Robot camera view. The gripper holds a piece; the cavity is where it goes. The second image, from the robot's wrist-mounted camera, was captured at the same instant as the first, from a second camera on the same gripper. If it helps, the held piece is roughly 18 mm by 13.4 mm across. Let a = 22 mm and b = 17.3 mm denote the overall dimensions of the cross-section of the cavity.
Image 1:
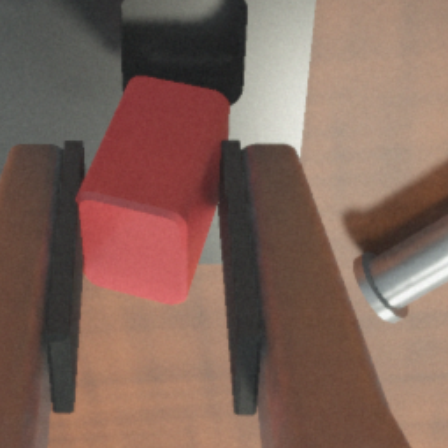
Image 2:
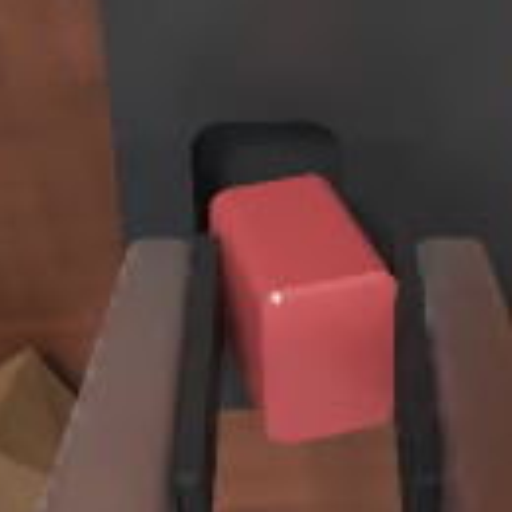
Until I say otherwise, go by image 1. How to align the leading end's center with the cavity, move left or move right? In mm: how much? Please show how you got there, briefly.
Leading end at (179, 128), cavity at (183, 51)
Gap along the axis ≈ 13.3 mm
Pushed straight in, it lands at (176, 66)
Its miss has a component of 7.5 px left
Scale that way ≈ 7.16 px/mm
Offset = 7.5 / 7.16 = 1.0 mm
So: Right, 1.0 mm
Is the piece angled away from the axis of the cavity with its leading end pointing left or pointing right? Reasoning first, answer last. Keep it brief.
Leading end at (179, 128)
20 mm back along its center line: (133, 247)
If it were straight, that would be at (185, 241)
The difference has a component of 53.0 px left
At about 8.52 px/mm, that's 53.0 / 8.52 = 6.2 mm
Its tail end leans asin(6.2 / 20) = 18° that way, so its leading end points right
So: Right
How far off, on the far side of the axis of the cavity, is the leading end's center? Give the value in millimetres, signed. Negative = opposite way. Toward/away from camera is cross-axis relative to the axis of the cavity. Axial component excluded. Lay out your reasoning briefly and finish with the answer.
Image 1: leading end at (179, 128), cavity at (183, 51)
Image 2: leading end at (271, 251), cavity at (267, 200)
Let g be the gap along the axis, d the offset away from image 1's camera, and s the offset to the right in image 1
s ≈ -1.0 mm
In image 1 it looks 10.1 mm out along the axis: 0.6 g + 0.8 d = 10.1
In image 2 it looks 5.6 mm out along the axis: 0.58 g - 0.81 d + 0.09 s = 5.6
Solving: g = 13.4 mm, d = 2.6 mm
So: 2.6
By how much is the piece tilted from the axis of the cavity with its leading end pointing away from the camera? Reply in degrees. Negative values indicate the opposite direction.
-5
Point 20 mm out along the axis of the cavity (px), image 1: (189, 148)
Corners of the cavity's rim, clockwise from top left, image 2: (188, 121), (341, 120), (340, 273), (197, 273)
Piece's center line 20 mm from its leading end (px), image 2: (330, 358)
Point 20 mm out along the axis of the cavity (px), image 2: (261, 311)
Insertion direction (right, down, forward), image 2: [0.05, -0.53, 0.84]
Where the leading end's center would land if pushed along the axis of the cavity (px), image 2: (274, 181)
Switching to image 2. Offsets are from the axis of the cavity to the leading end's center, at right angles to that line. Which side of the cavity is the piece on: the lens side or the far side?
the lens side
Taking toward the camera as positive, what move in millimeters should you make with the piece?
-2.7 mm
